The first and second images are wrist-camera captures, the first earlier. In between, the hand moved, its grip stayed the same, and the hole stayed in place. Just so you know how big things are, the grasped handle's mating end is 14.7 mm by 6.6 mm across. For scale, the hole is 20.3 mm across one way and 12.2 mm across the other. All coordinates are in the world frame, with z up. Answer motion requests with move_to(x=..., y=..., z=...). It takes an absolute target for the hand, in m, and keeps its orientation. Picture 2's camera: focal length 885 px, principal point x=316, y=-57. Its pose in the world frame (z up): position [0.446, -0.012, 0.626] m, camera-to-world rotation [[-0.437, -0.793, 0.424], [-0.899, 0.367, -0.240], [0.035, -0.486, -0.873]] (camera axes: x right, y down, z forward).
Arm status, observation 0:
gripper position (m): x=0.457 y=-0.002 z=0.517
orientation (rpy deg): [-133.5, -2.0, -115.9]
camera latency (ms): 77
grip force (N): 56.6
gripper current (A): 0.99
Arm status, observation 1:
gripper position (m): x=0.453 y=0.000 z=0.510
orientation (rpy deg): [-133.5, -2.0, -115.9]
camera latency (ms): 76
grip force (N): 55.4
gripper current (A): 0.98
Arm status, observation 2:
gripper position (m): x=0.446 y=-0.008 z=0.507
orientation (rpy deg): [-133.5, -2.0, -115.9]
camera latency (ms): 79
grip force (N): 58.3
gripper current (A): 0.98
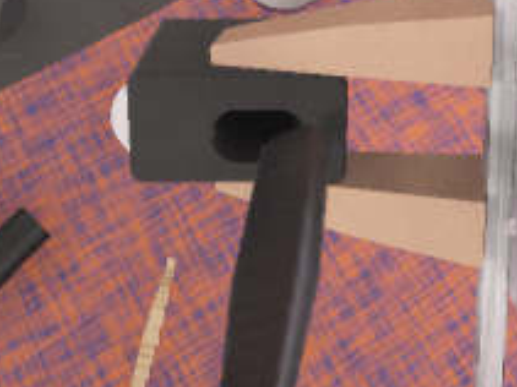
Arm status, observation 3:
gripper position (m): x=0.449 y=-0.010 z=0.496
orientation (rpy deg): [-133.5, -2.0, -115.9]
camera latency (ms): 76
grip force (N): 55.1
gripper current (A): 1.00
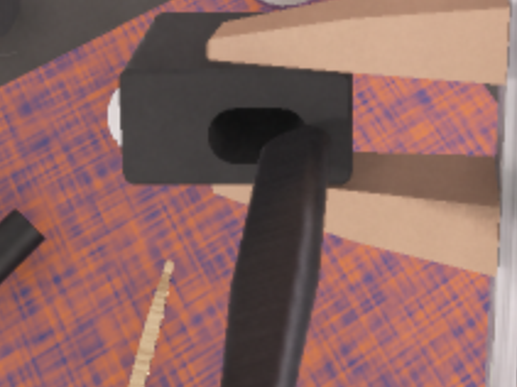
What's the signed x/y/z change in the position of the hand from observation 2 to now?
x=0.003 y=-0.002 z=-0.011

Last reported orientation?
[-133.5, -2.0, -115.9]

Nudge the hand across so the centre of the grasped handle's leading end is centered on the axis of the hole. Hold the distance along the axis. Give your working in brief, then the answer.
Now at x=0.449 y=-0.010 z=0.496
Move by x=0.003 y=0.007 z=0.000
x: 0.449 + 0.003 = 0.452
y: -0.010 + 0.007 = -0.003
z: 0.496 + 0.000 = 0.496
Answer: move_to(x=0.452, y=-0.003, z=0.496)
